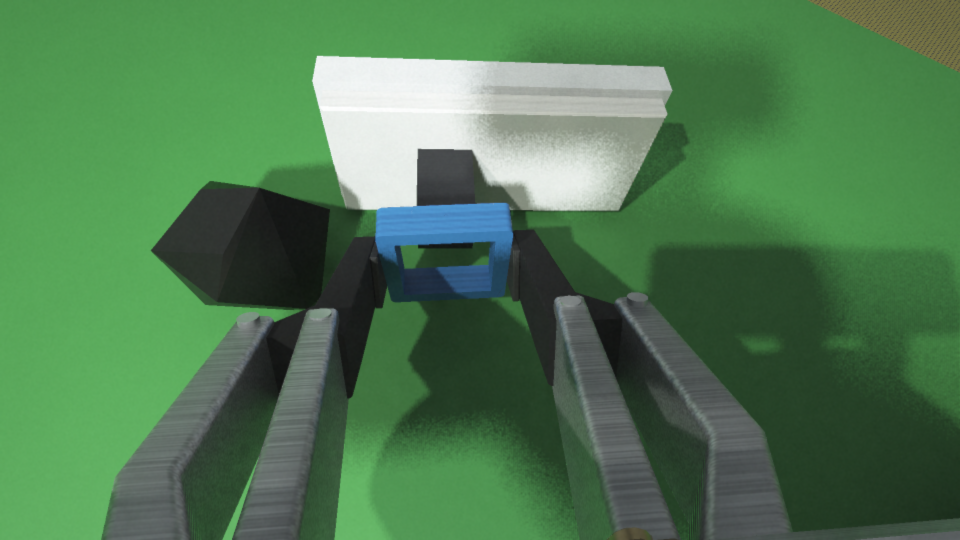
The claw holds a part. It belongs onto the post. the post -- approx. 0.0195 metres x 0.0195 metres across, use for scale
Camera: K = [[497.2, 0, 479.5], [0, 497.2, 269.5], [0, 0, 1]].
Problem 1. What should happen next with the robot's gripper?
Twist the part 2° clockwise, as seen from its tail end. Shift the part 0.42 cm to the far side. Then slide it straight on.
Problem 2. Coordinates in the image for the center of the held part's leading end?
(445, 242)
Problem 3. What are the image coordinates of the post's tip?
(445, 232)
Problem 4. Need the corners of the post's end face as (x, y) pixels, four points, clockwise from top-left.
(416, 215), (476, 215), (472, 248), (418, 248)
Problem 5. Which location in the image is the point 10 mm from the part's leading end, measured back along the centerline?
(446, 268)
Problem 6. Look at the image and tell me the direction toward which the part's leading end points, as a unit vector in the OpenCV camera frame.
[-0.07, -0.85, 0.52]
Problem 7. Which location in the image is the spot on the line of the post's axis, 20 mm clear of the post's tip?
(446, 283)
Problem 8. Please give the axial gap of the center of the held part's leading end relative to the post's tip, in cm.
0.70
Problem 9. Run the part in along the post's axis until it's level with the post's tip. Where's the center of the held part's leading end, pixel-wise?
(445, 225)
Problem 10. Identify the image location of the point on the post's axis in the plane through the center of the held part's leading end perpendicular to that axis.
(446, 249)
